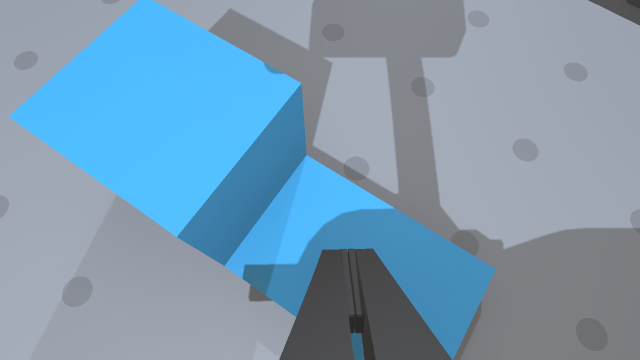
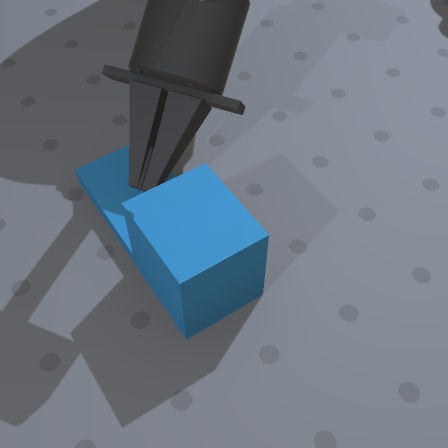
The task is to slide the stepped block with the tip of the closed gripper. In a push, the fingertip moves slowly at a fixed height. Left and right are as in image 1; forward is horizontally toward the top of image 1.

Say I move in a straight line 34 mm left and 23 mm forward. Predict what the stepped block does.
It slides along with almost no turn.

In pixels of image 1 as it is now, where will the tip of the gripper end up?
[251, 191]

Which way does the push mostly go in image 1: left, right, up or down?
left

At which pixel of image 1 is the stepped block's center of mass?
[228, 174]

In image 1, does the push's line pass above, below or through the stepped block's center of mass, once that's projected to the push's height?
Through it

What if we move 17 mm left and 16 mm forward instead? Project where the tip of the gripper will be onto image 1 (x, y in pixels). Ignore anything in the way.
[298, 211]
